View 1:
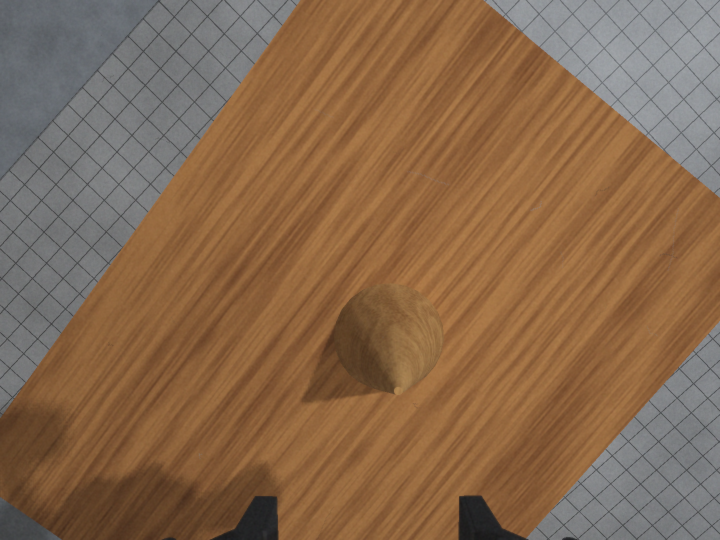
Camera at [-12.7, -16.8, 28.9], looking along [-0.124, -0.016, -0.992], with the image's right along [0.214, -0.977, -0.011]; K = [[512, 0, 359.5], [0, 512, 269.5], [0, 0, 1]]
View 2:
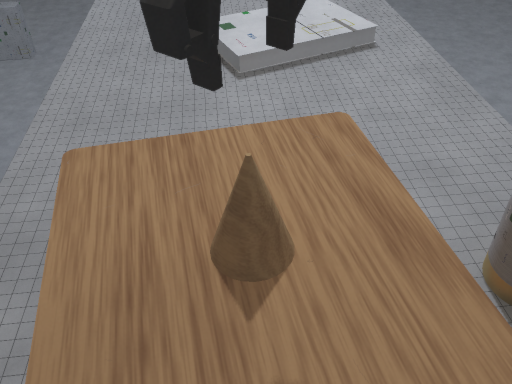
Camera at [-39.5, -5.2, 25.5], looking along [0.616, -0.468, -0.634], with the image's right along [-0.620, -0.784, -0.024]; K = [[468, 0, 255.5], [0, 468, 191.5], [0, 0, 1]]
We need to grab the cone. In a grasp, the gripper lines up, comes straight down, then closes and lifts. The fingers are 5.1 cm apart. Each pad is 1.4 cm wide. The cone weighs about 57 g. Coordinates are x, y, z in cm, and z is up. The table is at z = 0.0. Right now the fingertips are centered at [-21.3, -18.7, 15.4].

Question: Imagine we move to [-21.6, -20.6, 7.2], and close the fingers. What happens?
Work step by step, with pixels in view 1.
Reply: Open fingertips: [350, 421] and [466, 421]
Their height above the table: 7.2 cm
Way in: clear.
Between the pads: nothing. They close 0.6 cm to the side of it.
Answer: The fingers miss it, and close on air.

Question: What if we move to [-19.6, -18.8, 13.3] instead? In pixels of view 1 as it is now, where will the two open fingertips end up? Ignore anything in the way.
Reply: [301, 431] and [461, 431]

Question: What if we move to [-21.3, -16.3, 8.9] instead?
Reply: [248, 410] and [373, 409]
